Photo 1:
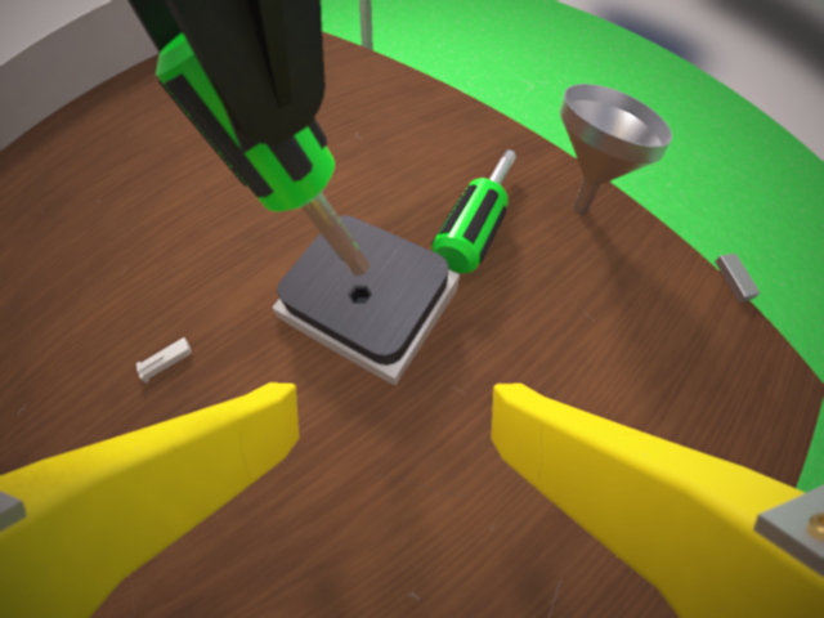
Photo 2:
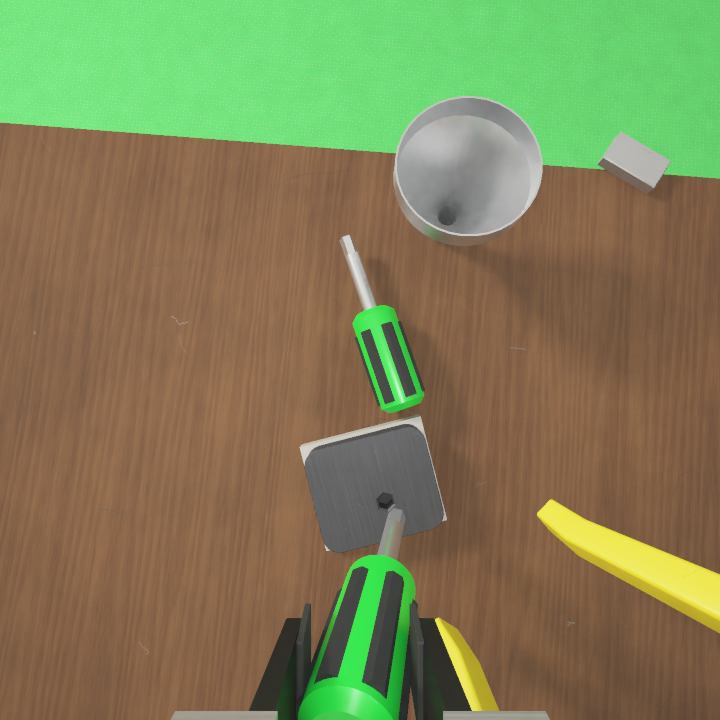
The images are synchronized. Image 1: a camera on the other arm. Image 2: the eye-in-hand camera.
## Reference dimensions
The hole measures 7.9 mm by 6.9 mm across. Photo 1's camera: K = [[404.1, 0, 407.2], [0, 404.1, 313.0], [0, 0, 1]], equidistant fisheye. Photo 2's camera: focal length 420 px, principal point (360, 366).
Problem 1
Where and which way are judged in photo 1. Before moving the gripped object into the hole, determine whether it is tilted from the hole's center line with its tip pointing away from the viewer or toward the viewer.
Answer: toward

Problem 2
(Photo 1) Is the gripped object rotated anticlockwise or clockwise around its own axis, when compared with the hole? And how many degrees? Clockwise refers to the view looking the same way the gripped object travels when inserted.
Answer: 6° anticlockwise

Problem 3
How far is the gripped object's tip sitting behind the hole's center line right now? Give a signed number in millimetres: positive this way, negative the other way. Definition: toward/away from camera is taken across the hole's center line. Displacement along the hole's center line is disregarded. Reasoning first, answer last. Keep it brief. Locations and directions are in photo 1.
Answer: Photo 1: tip at (360, 268), hole at (359, 294)
Photo 2: tip at (396, 515), hole at (385, 502)
Let g be the gap along the axis, d the offset away from photo 1's camera, and s the offset to the right in photo 1
s ≈ 2.7 mm
In photo 1 it looks 8.6 mm out along the axis: 0.52 g + 0.85 d - 0.01 s = 8.6
In photo 2 it looks 6.1 mm out along the axis: 0.31 g - 0.61 d - 0.73 s = 6.1
Solving: g = 20.9 mm, d = -2.6 mm
Final answer: -2.6
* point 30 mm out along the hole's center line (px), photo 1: (347, 248)
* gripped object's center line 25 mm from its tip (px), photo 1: (328, 223)
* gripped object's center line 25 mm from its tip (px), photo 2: (388, 550)
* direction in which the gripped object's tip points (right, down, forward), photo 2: [0.20, -0.18, 0.96]
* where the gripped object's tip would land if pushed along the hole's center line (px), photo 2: (393, 499)
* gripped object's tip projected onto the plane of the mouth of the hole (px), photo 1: (367, 297)
